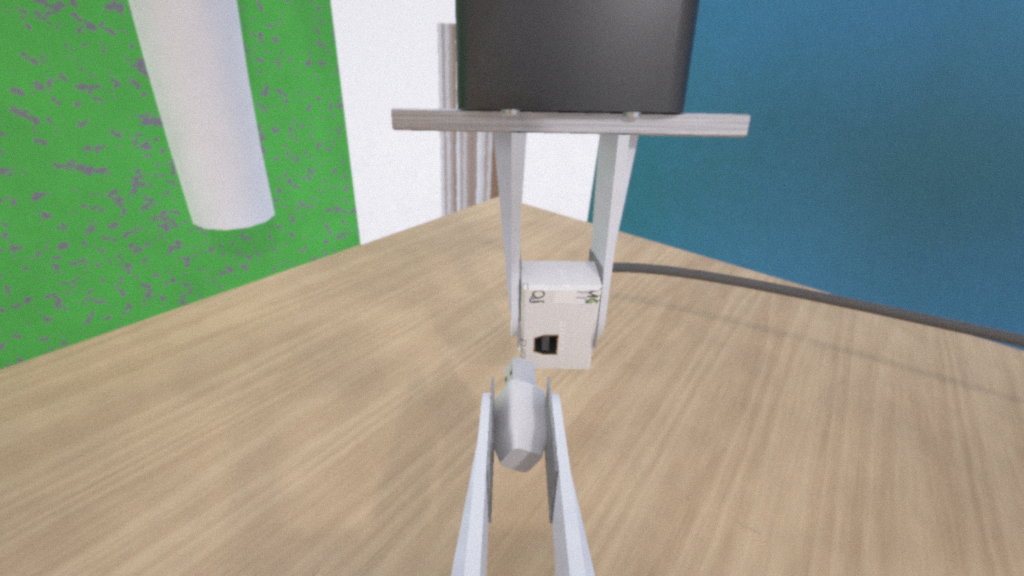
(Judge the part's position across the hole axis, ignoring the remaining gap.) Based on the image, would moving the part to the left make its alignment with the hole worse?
Yes
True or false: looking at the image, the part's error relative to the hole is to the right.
False
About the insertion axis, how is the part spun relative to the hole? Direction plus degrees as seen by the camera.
CW 28°
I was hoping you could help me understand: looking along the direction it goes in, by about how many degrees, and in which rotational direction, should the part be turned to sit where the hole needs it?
28° counterclockwise
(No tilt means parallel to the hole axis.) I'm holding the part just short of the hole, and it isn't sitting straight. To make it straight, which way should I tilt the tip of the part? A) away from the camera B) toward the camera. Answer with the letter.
A
